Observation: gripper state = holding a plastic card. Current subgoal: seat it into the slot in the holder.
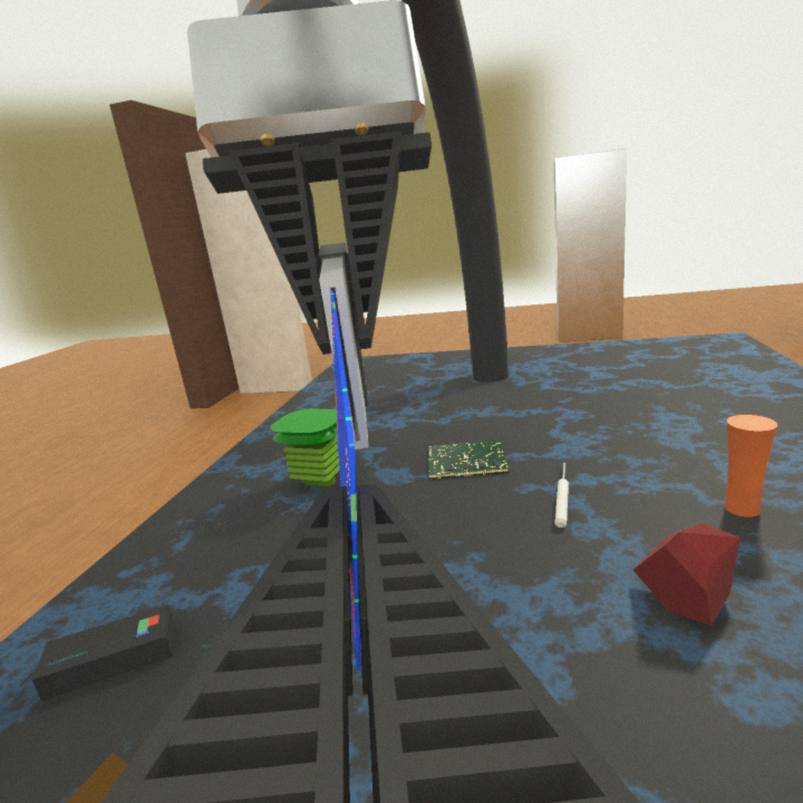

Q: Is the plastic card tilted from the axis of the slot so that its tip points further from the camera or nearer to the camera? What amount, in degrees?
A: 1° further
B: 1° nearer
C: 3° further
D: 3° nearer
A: D
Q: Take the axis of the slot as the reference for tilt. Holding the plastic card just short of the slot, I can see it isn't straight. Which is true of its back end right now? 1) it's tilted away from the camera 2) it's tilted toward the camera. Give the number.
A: 1
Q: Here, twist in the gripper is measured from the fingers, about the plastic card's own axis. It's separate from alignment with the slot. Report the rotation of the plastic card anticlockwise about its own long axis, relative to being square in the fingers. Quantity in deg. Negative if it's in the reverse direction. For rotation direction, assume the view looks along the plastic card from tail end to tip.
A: 0
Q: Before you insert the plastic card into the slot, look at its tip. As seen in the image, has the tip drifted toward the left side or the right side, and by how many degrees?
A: The left side, 3 degrees
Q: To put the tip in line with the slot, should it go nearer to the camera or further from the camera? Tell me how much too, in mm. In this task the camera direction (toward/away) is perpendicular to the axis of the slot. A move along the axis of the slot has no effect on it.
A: 0 mm
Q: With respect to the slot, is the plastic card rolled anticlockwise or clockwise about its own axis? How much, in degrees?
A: Clockwise, 7°
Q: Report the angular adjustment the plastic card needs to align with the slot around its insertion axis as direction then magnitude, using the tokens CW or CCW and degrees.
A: CCW 7
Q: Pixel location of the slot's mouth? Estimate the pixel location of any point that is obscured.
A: [346, 370]
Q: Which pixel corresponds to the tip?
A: [335, 372]
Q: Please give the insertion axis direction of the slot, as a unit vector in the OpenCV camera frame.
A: [-0.10, -0.42, 0.90]
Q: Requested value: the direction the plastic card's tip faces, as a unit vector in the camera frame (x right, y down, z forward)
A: [-0.15, -0.46, 0.87]
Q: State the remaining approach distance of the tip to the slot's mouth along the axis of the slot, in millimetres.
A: 3 mm
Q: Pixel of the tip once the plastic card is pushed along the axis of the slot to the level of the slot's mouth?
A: [335, 369]
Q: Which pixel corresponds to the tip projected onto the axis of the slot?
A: [346, 373]
